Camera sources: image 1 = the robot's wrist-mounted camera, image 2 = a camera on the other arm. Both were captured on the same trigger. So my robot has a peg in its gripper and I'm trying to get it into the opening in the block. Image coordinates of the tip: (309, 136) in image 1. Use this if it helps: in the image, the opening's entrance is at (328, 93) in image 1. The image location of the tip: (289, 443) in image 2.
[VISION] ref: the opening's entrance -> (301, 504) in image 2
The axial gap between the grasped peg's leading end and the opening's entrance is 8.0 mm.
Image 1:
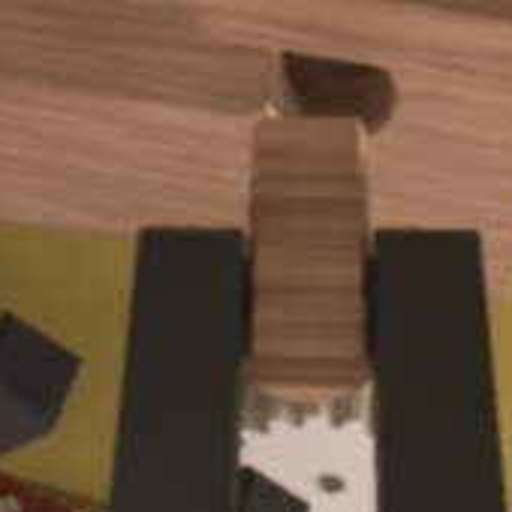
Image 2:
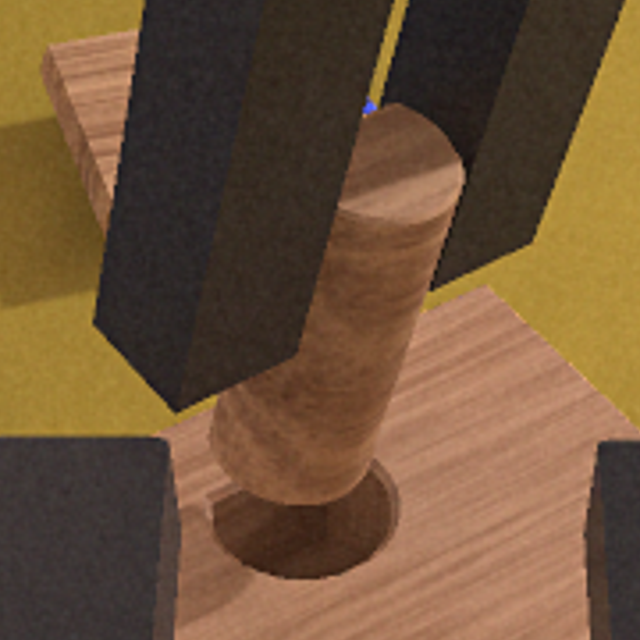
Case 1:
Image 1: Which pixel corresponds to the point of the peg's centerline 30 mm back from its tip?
(307, 371)
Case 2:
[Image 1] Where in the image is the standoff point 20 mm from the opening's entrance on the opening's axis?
(308, 213)
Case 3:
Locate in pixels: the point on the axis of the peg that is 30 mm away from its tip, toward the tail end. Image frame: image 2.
(371, 155)
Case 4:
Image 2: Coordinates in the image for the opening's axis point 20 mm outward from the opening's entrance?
(304, 325)
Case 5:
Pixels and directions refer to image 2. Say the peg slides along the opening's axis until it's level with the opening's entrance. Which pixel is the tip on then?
(288, 511)
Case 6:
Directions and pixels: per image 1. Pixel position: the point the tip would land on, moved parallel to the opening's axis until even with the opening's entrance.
(317, 92)
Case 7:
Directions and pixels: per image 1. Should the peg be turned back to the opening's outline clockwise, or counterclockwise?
clockwise
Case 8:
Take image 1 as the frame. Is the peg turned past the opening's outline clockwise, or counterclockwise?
counterclockwise
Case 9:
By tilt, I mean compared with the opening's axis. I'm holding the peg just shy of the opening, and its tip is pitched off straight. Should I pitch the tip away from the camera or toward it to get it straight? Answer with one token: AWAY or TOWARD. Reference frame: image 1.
AWAY
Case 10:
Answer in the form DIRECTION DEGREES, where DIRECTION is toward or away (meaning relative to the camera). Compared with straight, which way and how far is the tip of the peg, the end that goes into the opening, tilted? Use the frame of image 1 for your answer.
toward 8
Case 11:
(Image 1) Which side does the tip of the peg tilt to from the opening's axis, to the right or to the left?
left
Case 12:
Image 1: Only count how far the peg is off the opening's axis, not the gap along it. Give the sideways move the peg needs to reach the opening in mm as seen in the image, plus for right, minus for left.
+1.3 mm
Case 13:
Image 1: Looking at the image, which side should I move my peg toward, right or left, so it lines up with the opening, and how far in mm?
Right, 1.3 mm
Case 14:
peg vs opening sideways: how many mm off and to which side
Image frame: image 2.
1.1 mm, left
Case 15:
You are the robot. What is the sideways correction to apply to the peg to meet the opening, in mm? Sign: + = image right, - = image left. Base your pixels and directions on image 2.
+1.1 mm
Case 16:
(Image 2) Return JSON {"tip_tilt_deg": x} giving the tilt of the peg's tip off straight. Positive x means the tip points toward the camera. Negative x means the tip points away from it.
{"tip_tilt_deg": -2}
